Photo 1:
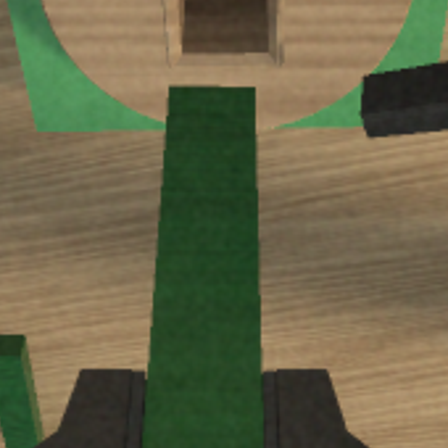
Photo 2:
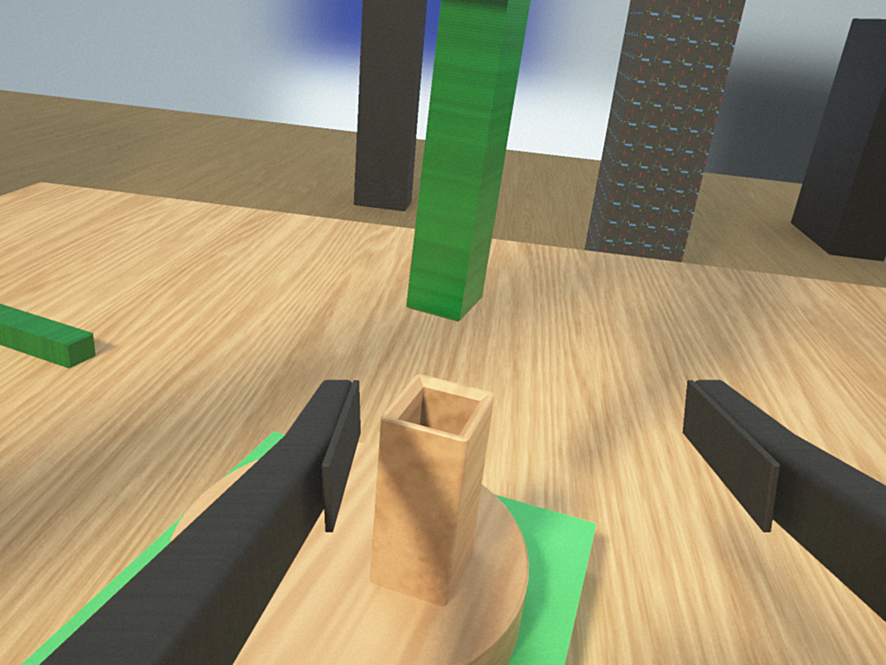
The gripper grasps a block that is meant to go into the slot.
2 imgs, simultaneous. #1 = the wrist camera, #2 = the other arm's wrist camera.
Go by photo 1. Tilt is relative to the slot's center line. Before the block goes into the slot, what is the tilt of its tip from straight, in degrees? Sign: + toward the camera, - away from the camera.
-2°
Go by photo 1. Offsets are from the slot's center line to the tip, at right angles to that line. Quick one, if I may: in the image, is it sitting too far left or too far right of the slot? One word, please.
left
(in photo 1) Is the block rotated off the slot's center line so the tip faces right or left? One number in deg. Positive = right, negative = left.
0
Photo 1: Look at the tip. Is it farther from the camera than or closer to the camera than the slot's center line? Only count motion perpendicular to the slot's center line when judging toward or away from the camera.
Farther
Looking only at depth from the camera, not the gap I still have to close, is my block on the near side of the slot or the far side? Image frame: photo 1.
It's on the far side.
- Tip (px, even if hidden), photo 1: (212, 112)
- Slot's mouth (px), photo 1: (223, 27)
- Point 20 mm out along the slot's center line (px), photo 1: (223, 87)
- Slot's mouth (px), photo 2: (440, 404)
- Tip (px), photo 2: (445, 303)
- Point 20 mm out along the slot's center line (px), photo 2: (448, 328)
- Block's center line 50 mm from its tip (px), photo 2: (477, 74)
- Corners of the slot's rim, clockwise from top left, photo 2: (424, 380), (481, 394), (458, 431), (396, 414)
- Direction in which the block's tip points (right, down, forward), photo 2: [-0.13, 0.90, 0.42]
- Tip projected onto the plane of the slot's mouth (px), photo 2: (435, 398)
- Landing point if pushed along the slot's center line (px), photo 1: (214, 36)
